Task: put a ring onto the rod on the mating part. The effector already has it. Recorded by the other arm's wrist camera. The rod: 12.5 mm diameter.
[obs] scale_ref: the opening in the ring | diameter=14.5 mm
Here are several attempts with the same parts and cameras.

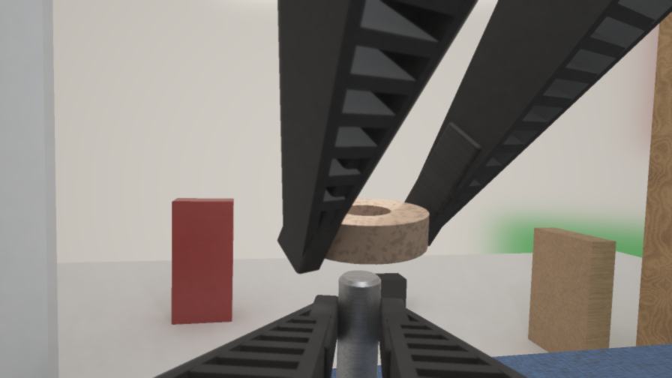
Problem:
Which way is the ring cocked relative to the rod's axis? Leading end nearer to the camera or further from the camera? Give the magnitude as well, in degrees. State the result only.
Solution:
further, 1°
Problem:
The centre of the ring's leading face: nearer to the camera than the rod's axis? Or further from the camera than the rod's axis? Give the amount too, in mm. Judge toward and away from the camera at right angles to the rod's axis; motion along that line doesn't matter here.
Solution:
nearer, 1.6 mm
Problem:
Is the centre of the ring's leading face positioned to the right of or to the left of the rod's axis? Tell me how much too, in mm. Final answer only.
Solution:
right, 1.0 mm
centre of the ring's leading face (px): (364, 244)

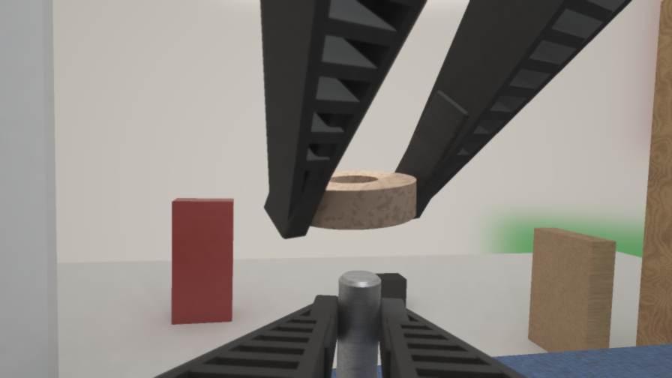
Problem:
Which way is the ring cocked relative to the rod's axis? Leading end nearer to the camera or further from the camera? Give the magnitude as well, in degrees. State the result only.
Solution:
further, 2°
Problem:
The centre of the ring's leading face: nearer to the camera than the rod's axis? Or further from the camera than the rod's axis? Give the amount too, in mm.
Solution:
nearer, 0.9 mm
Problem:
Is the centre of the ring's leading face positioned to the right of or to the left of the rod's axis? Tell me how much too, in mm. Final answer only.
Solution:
left, 2.6 mm
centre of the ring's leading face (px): (353, 213)

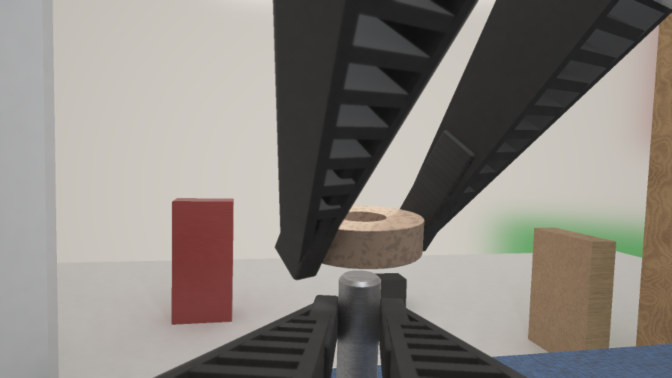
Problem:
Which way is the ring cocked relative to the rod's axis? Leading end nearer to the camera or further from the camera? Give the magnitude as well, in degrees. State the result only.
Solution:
0°
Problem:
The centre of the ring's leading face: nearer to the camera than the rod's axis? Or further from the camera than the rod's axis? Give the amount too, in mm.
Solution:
further, 0.1 mm
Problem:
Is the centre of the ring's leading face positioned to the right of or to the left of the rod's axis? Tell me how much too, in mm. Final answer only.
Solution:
left, 0.1 mm
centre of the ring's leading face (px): (360, 250)

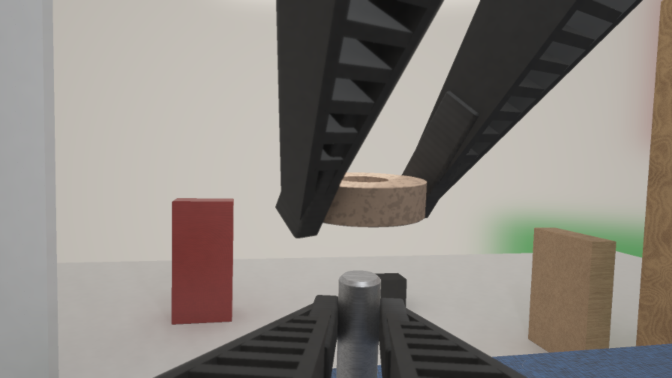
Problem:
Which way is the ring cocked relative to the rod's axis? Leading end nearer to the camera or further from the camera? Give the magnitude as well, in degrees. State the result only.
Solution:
0°
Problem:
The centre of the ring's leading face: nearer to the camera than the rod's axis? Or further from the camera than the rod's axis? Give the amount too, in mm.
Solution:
0.0 mm
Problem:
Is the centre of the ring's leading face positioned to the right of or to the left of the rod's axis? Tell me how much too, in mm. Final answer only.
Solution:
0.0 mm
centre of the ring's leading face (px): (362, 213)

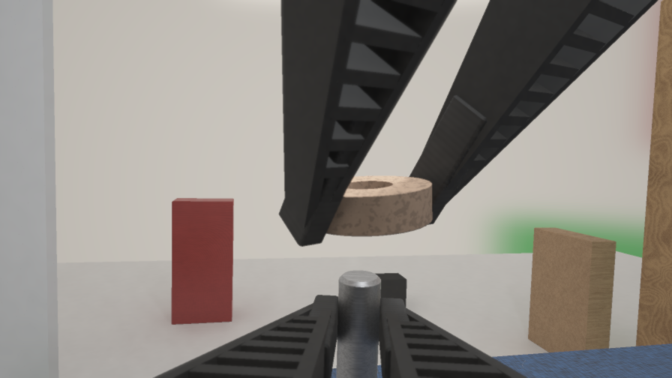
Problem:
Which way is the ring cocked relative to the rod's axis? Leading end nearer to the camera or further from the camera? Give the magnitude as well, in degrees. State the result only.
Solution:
further, 2°
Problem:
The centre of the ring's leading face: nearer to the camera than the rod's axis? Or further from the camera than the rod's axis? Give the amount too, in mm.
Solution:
nearer, 2.3 mm
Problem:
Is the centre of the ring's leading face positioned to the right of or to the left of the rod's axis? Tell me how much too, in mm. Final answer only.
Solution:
right, 1.8 mm
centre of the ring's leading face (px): (368, 219)

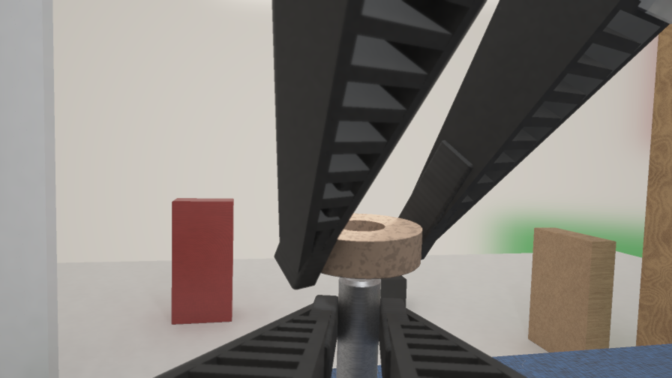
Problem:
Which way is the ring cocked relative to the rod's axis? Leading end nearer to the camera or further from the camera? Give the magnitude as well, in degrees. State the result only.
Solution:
0°
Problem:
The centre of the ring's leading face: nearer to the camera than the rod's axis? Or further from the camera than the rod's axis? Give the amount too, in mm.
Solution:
further, 0.6 mm
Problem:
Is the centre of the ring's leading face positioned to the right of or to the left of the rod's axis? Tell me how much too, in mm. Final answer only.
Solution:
left, 0.4 mm
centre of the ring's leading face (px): (359, 258)
